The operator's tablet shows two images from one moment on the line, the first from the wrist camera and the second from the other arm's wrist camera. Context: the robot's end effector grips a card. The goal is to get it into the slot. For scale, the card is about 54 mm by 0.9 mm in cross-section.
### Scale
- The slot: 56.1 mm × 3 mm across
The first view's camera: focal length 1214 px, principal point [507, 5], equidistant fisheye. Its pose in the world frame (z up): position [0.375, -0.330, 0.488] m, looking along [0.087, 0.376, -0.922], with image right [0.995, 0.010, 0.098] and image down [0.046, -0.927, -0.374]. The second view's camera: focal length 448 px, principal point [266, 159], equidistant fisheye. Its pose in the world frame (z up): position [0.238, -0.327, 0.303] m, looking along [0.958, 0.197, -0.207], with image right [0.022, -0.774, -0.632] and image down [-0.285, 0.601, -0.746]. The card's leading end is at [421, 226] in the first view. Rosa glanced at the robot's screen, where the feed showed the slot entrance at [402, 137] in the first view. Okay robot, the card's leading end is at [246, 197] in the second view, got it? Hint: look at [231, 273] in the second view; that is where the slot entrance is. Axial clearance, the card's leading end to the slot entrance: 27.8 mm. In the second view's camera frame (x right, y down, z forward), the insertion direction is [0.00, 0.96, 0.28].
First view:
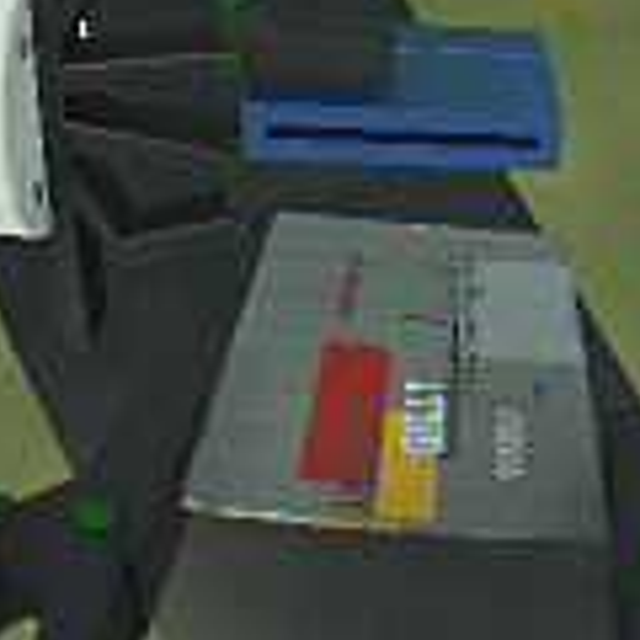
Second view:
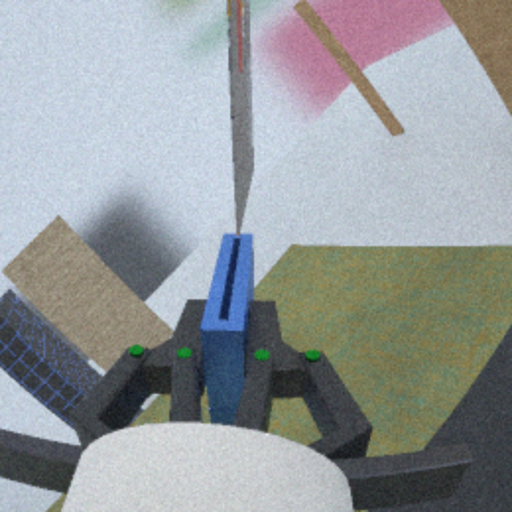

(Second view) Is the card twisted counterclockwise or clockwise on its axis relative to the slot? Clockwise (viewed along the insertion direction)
Clockwise

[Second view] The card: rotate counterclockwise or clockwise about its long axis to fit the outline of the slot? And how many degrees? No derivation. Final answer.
1.8 deg counterclockwise

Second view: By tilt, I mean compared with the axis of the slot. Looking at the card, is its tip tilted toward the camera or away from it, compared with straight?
away

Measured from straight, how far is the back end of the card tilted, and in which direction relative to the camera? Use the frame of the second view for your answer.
2.6°, toward the camera

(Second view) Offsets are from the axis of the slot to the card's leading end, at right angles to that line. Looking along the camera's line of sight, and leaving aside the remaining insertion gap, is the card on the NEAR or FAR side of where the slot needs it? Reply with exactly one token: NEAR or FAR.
FAR

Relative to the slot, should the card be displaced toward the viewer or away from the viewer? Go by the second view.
Toward the viewer
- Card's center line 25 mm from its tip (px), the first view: [415, 292]
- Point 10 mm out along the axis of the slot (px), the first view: [401, 157]
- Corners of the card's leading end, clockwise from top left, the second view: [251, 170], [253, 170], [240, 233], [237, 233]
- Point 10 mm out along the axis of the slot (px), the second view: [230, 248]
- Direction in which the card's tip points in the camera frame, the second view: [0.02, 0.94, 0.33]
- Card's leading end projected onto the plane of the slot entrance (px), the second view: [248, 268]
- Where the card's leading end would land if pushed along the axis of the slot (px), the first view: [420, 163]

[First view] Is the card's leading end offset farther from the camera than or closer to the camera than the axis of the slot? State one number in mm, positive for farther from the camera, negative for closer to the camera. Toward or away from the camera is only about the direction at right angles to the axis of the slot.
5.9

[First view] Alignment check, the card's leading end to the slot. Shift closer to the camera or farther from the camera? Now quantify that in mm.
5.9 mm closer
